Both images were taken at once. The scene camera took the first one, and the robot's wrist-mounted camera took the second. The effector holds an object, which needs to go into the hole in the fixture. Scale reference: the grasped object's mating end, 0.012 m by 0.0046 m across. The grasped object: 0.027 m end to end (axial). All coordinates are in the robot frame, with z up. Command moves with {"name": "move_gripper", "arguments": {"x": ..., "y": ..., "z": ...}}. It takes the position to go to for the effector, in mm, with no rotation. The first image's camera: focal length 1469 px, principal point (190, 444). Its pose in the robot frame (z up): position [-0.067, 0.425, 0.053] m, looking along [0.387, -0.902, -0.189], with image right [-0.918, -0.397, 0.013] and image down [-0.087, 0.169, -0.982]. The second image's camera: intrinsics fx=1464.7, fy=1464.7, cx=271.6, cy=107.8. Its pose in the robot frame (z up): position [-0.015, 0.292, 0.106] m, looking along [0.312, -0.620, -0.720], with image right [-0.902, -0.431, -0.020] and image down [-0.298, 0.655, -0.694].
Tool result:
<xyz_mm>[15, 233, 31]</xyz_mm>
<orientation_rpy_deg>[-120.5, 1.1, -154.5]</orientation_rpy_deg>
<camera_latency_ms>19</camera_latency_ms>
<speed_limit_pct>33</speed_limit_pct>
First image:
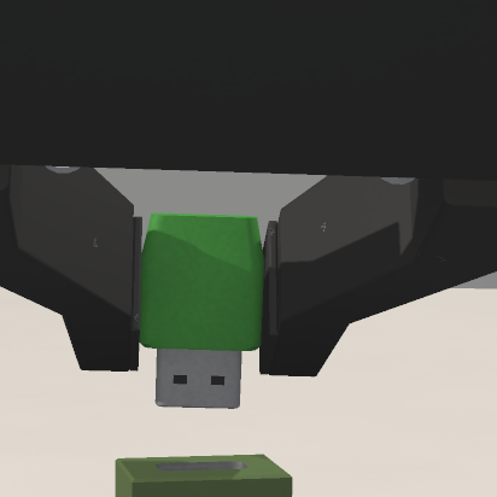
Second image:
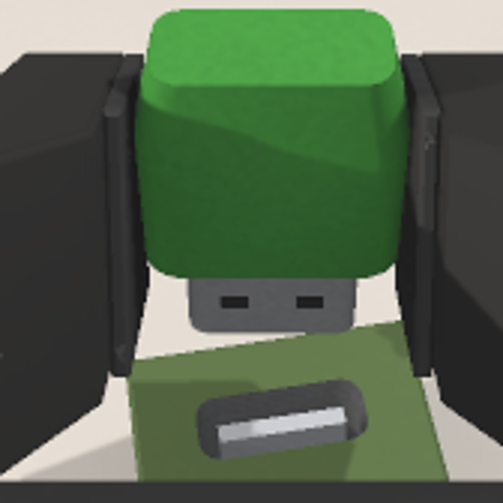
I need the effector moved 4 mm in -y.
{"name": "move_gripper", "arguments": {"x": 15, "y": 229, "z": 31}}
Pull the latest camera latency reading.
19 ms
